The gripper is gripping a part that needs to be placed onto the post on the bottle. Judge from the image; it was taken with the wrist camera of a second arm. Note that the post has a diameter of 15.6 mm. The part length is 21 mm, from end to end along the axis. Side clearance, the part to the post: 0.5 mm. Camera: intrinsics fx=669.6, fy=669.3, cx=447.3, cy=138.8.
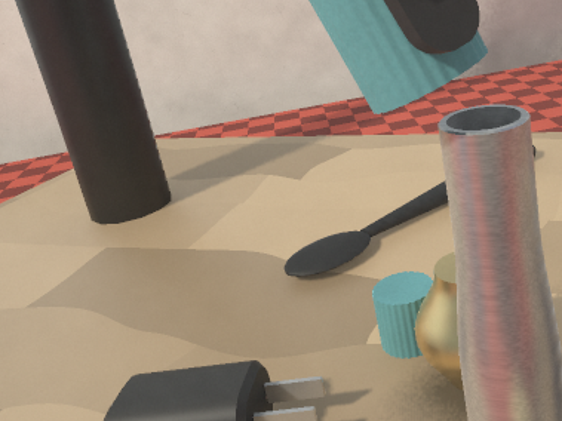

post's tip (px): (483, 117)
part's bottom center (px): (430, 81)
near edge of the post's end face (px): (486, 132)
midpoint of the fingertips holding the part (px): (424, 54)
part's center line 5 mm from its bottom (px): (415, 53)
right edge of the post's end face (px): (529, 112)
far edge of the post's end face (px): (480, 105)
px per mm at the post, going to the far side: 1.8
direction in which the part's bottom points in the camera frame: [0.47, 0.85, 0.22]
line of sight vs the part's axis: 82 degrees
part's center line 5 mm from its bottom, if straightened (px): (426, 50)
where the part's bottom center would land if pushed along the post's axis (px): (436, 127)
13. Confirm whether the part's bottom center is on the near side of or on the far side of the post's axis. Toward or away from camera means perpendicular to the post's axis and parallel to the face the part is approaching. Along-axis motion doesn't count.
near side
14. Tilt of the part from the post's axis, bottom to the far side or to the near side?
near side
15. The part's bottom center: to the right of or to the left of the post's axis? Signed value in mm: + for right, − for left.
-8
